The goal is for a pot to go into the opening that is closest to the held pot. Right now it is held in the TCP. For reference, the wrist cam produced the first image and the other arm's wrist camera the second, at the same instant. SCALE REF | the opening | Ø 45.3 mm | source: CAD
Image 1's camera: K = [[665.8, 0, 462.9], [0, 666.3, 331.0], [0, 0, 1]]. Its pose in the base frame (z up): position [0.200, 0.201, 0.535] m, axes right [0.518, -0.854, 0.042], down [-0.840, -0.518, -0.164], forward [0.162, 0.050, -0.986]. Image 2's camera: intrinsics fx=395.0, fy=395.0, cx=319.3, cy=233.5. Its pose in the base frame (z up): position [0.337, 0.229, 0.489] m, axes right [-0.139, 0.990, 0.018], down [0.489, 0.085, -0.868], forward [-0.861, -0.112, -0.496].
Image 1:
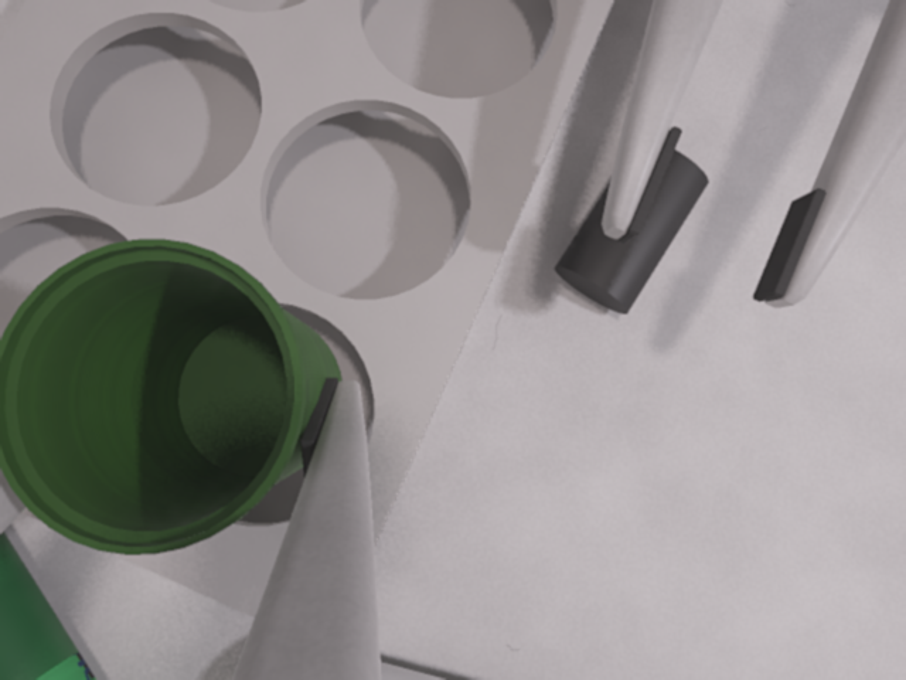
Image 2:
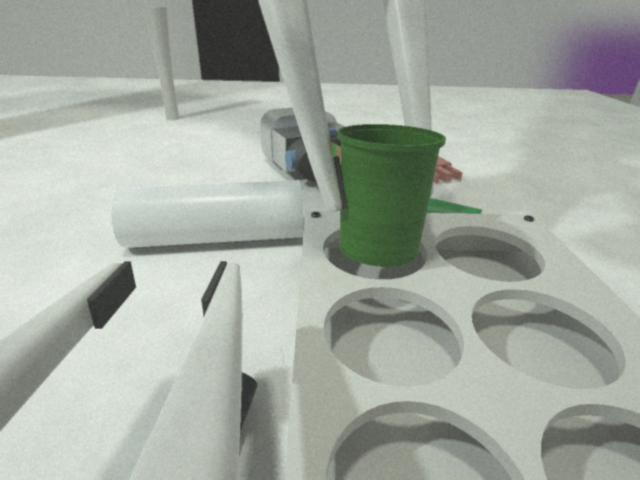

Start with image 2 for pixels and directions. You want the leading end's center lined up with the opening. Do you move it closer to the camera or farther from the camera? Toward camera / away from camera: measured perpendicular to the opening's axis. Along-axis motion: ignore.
farther

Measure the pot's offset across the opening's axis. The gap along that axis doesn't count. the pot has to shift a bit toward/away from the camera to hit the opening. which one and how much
away, 2.5 mm

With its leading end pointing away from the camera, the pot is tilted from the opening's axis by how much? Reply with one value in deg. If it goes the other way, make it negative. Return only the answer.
-4

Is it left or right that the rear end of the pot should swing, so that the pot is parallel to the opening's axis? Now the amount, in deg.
0 degrees

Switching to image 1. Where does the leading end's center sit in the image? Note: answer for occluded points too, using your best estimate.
(259, 395)

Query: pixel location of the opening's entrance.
(262, 411)

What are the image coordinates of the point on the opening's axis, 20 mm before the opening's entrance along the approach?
(232, 405)

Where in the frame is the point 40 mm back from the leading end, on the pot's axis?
(172, 393)

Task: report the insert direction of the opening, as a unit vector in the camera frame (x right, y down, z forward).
[-0.04, 0.16, 0.99]

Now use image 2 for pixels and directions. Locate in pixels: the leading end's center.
(378, 247)

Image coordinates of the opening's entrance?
(374, 248)

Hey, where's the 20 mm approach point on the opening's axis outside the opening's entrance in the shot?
(378, 207)

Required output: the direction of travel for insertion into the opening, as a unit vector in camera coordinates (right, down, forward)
[-0.02, 0.87, 0.50]

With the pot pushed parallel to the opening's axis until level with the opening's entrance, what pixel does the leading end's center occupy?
(378, 252)

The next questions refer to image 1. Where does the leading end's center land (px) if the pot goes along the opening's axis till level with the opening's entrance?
(263, 396)

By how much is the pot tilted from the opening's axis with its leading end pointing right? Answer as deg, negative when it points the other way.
2

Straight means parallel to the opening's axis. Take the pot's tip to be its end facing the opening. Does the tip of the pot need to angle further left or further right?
Further left
